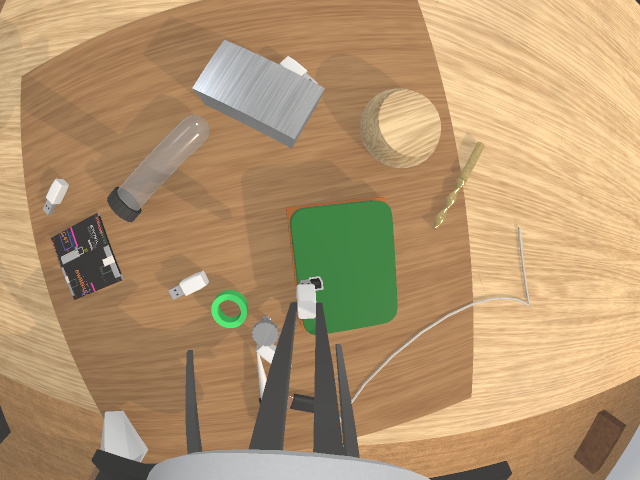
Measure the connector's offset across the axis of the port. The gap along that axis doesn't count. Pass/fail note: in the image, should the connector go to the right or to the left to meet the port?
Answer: To the right
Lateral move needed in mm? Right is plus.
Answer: 6 mm
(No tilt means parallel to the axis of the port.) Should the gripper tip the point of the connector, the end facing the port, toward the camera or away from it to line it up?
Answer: Away from it
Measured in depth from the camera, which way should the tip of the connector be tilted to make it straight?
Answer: Away from the camera
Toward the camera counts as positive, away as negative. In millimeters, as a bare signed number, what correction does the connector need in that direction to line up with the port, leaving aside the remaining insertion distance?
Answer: -6
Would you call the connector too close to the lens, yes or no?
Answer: Yes
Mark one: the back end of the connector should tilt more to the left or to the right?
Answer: right
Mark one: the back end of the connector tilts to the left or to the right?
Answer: left
